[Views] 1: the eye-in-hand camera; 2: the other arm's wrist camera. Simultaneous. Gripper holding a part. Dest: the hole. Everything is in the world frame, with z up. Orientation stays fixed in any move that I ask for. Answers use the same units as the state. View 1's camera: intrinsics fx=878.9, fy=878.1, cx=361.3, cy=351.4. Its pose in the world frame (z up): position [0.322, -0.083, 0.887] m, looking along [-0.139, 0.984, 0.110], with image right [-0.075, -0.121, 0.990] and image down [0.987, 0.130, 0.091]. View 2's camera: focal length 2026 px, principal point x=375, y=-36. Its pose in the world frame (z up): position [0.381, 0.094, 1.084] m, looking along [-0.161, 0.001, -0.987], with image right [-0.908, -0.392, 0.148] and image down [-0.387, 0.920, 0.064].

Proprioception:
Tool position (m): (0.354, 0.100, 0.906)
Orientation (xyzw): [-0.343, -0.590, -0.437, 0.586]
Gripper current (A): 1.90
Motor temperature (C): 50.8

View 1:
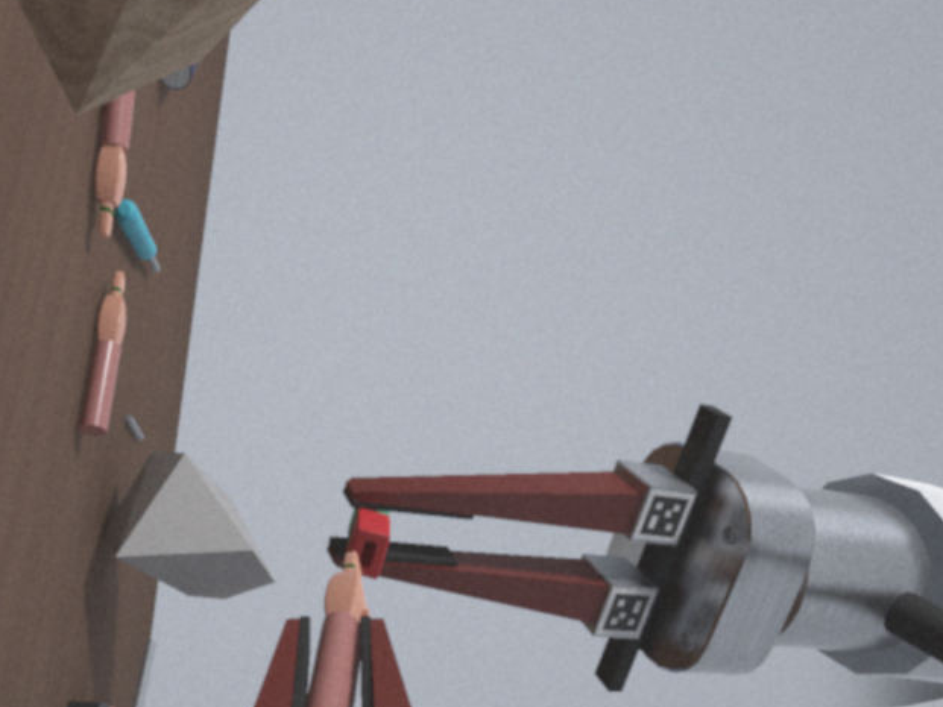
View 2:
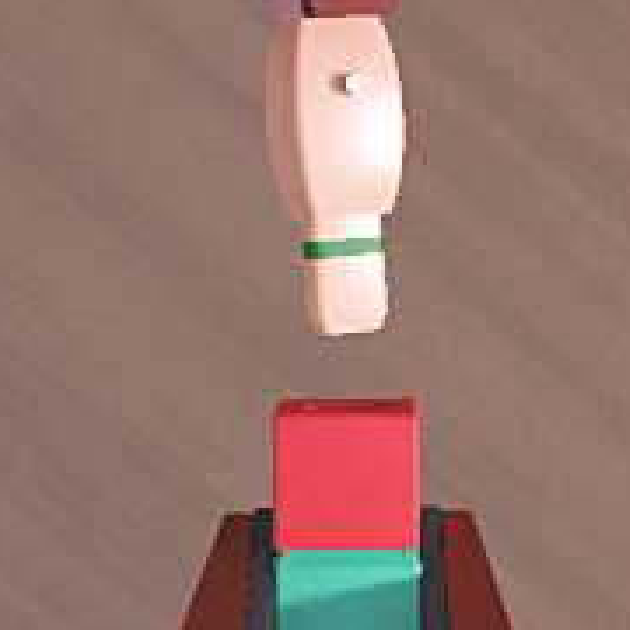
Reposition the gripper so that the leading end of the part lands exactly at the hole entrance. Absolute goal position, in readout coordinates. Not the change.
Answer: (0.353, 0.105, 0.910)
